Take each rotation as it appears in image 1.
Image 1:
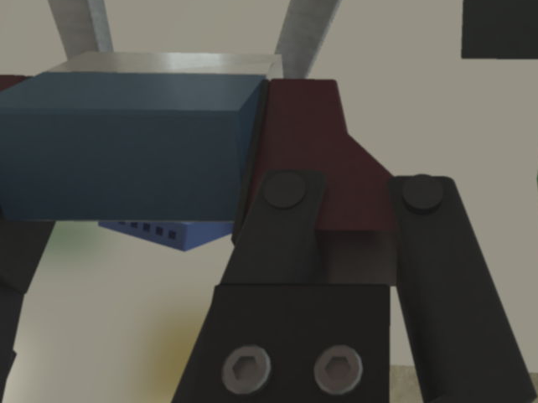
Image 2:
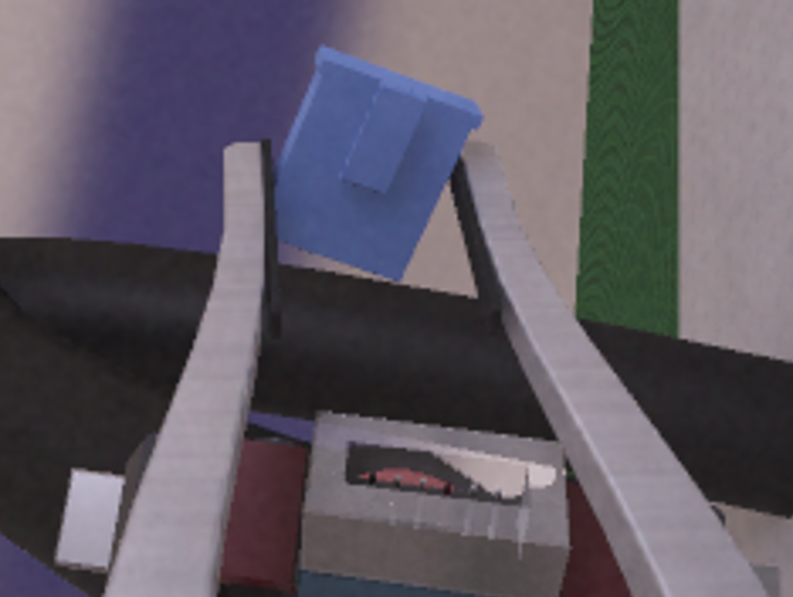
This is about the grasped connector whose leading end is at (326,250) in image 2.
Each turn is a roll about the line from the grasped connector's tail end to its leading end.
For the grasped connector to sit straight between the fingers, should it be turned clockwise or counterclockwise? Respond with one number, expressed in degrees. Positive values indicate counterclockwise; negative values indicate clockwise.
-1

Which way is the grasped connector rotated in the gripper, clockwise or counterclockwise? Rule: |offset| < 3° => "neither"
neither
